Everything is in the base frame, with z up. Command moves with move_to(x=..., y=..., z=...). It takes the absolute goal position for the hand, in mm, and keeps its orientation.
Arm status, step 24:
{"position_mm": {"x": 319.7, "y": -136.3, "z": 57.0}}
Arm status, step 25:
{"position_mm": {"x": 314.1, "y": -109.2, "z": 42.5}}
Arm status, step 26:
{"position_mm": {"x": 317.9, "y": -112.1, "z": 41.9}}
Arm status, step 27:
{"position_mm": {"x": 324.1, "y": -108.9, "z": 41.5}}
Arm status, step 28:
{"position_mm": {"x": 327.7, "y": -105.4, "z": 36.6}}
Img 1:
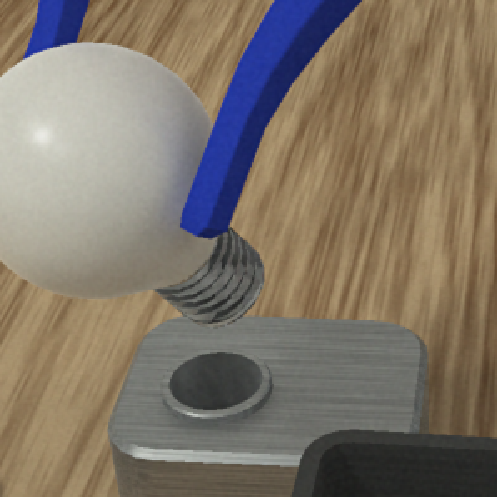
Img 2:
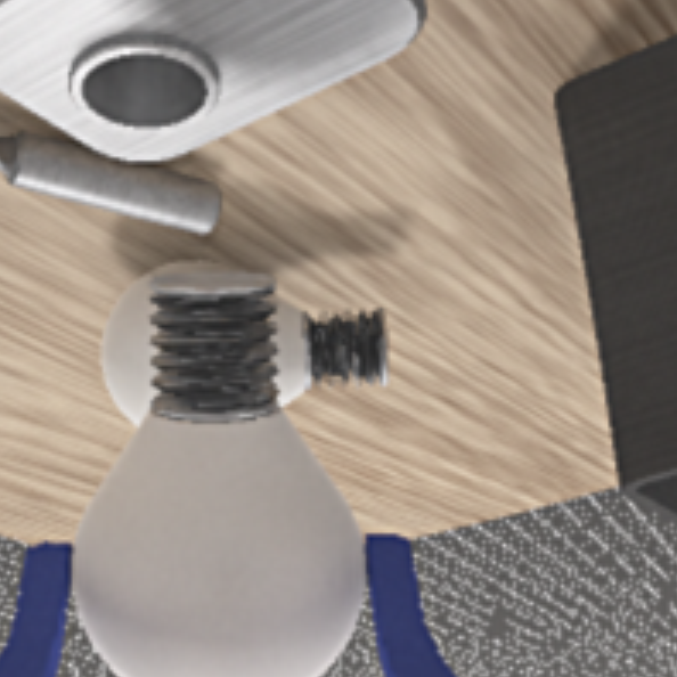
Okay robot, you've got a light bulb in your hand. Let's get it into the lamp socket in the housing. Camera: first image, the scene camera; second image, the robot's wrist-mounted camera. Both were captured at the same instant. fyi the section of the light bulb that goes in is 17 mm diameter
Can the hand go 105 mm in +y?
move_to(x=327.7, y=-0.4, z=36.6)
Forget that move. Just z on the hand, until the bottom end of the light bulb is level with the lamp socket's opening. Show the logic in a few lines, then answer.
Now at {"x": 327.7, "y": -105.4, "z": 36.6}
Move by {"x": 0.0, "y": 0.0, "z": -27.5}
x: 327.7 + 0.0 = 327.7
y: -105.4 + 0.0 = -105.4
z: 36.6 - 27.5 = 9.1
Answer: move_to(x=327.7, y=-105.4, z=9.1)
